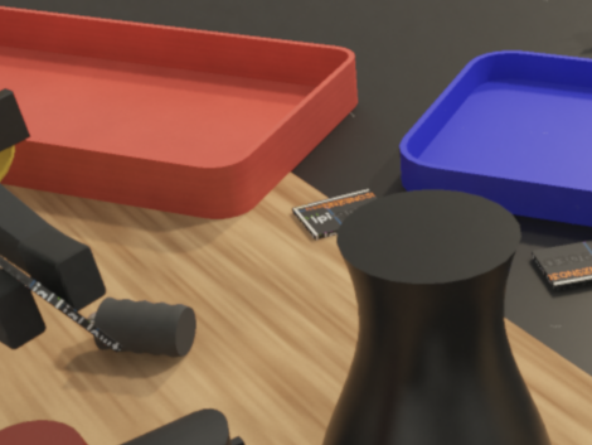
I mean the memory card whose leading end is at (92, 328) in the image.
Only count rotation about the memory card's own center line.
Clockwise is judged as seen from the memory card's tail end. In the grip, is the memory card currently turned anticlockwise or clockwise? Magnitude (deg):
clockwise, 25.9 deg
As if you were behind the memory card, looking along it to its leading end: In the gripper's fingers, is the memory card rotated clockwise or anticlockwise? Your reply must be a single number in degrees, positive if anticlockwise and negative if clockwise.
-25.9
